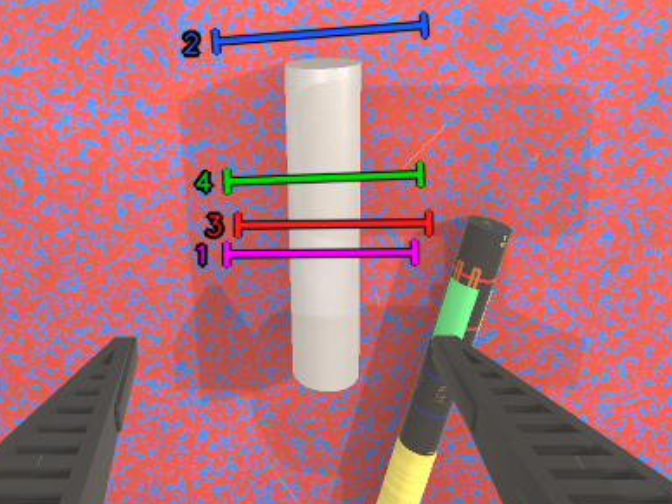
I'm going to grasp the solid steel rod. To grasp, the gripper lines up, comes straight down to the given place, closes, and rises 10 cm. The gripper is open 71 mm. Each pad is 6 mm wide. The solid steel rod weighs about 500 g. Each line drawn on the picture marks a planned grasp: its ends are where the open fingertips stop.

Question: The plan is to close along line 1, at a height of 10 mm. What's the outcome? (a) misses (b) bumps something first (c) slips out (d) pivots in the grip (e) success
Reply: e
